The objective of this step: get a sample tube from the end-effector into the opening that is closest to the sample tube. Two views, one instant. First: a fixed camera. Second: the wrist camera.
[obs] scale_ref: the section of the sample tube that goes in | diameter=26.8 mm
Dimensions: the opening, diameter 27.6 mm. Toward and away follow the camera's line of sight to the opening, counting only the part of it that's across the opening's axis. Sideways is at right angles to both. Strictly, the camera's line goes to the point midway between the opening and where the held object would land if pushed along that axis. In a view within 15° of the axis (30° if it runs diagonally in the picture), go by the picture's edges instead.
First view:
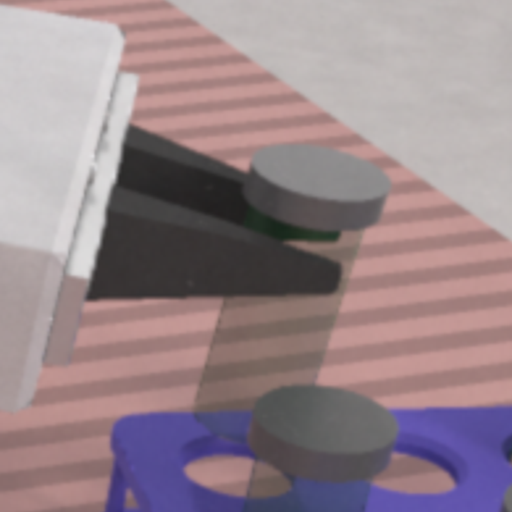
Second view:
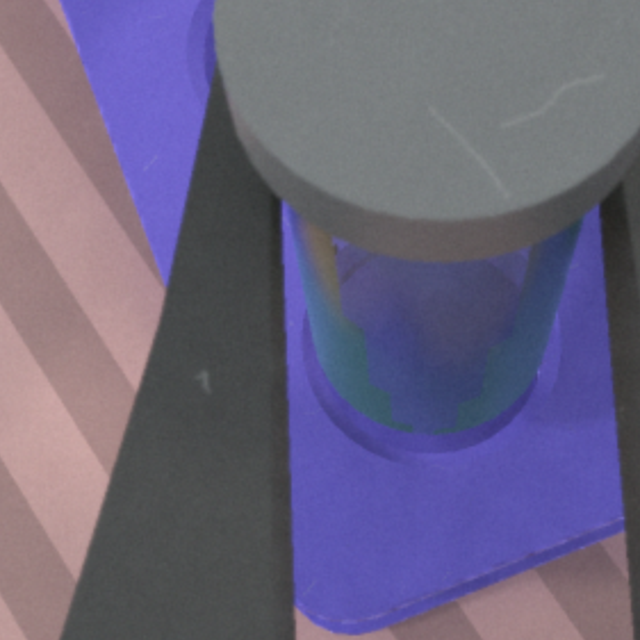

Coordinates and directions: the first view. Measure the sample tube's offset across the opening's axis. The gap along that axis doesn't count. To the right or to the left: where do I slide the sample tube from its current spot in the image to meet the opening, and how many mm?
To the right, 1.2 mm
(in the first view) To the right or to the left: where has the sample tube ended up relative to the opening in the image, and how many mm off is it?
To the left, 1.2 mm
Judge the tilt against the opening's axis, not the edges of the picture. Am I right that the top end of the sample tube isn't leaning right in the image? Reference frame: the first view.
No
